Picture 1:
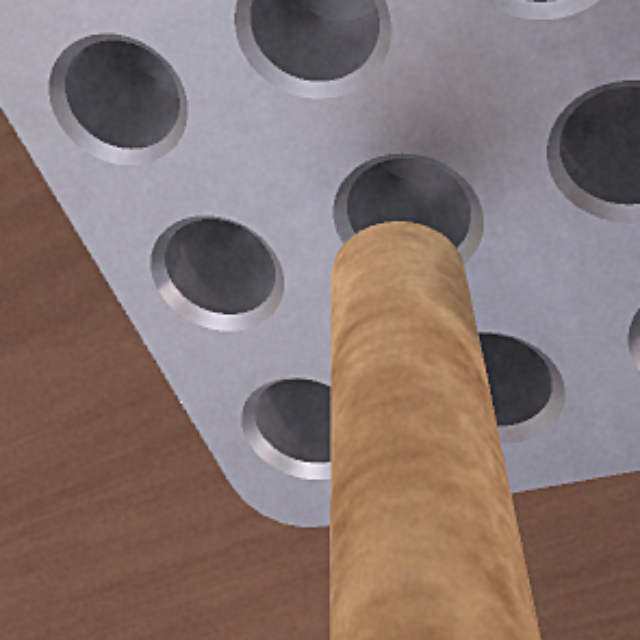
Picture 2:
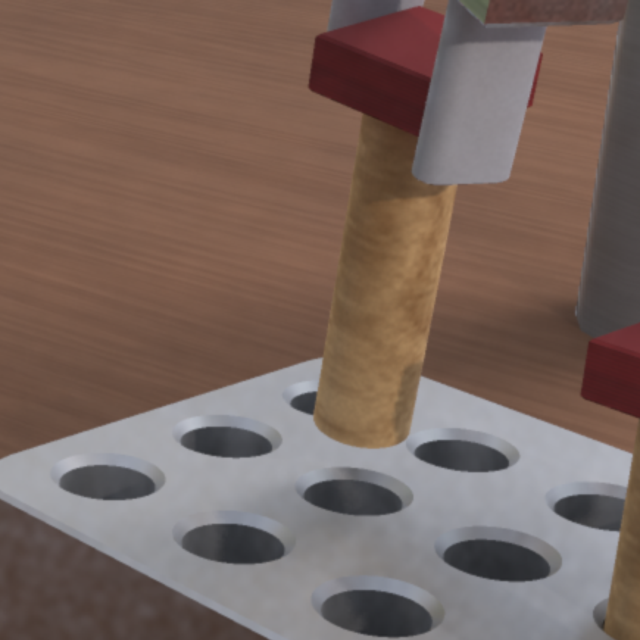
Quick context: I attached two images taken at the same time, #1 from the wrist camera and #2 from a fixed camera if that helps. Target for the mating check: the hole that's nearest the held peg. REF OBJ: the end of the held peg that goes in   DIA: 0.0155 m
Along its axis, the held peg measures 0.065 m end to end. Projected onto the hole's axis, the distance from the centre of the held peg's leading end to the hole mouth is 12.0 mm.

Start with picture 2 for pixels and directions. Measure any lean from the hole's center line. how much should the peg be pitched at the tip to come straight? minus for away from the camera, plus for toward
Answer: +8.1°

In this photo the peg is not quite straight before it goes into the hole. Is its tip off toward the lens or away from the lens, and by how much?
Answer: Away from the lens, 8.1°

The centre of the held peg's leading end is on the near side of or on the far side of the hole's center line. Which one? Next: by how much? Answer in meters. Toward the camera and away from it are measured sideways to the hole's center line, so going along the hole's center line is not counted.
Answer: 0.000 m

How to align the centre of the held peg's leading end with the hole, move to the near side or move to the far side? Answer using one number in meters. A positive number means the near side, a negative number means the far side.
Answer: 0.000

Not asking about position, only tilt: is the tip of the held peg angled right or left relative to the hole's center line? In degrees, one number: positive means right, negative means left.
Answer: -3.2

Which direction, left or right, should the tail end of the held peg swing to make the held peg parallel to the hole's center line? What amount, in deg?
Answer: Left, 3.2°
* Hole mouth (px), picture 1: (407, 219)
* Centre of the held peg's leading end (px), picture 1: (397, 277)
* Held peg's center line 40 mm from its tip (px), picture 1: (431, 619)
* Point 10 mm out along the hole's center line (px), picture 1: (400, 267)
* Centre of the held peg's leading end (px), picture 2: (361, 423)
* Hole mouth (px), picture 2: (353, 490)
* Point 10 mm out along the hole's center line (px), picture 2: (360, 434)
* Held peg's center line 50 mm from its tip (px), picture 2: (412, 137)
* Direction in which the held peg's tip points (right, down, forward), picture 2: [-0.04, 0.85, 0.52]
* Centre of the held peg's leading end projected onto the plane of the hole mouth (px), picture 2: (354, 490)
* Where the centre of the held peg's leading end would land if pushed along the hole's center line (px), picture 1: (406, 218)
